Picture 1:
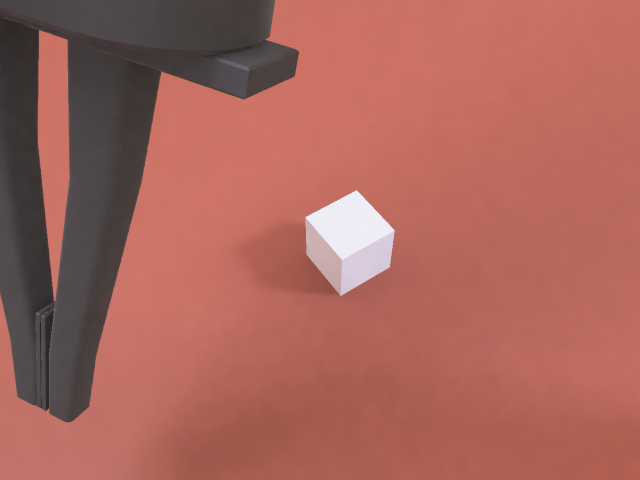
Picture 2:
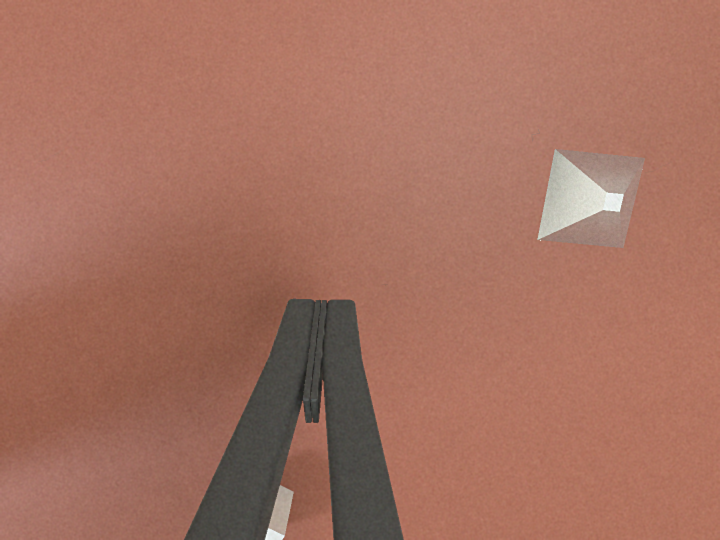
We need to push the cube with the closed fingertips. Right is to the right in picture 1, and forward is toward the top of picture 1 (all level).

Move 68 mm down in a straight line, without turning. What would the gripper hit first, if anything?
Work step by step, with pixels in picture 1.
Path of the gripper's tip: (53, 399) to (110, 477)
Height above the table: 65 mm to -3 mm
After 64 mm, a finger hits the table at (108, 460).
Answer: The table
